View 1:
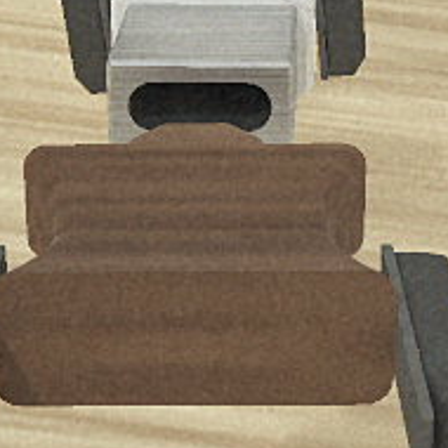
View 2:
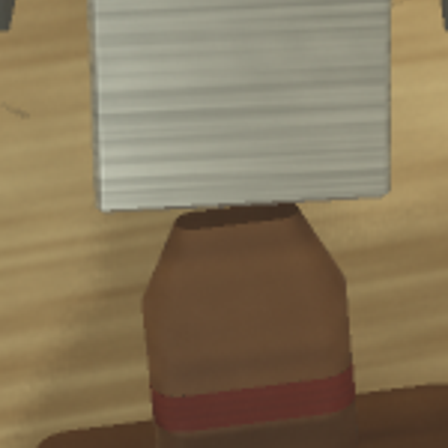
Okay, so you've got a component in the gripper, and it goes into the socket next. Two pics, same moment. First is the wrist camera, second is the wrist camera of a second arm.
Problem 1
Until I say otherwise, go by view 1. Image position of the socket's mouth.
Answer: (199, 107)
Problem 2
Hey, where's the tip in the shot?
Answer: (196, 136)
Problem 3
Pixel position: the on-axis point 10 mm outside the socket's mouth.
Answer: (190, 153)
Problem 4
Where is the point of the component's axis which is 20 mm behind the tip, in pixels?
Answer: (194, 232)
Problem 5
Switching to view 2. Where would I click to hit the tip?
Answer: (236, 215)
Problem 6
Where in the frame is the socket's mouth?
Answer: (238, 174)
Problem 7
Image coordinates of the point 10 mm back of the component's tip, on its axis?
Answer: (252, 380)
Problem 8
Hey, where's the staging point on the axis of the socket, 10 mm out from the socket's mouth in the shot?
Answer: (241, 340)
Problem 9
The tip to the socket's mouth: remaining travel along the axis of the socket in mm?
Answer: 3.1 mm
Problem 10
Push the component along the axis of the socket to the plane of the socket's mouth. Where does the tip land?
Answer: (235, 162)
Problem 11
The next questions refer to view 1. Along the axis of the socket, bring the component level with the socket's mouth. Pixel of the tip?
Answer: (199, 122)
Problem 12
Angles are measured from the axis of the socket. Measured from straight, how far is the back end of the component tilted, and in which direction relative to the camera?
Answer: 3°, toward the camera
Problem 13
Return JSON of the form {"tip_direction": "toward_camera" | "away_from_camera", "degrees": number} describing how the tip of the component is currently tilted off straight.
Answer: {"tip_direction": "away_from_camera", "degrees": 3}
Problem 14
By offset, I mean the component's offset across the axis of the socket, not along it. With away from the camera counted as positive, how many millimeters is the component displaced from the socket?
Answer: 1.3 mm
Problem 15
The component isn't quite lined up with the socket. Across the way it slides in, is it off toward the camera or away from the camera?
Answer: away
